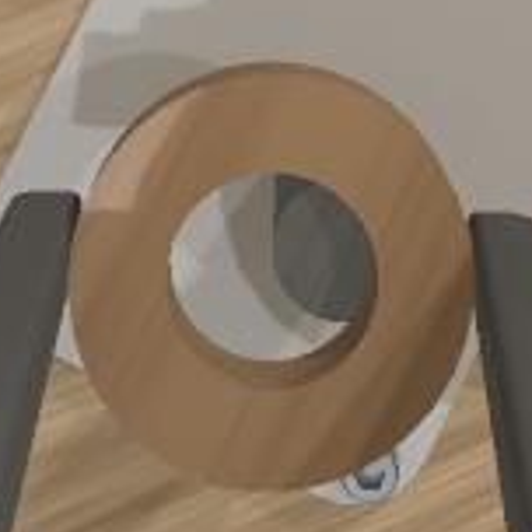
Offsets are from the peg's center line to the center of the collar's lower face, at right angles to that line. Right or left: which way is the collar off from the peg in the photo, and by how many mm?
Left, 6 mm

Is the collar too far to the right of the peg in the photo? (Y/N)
N
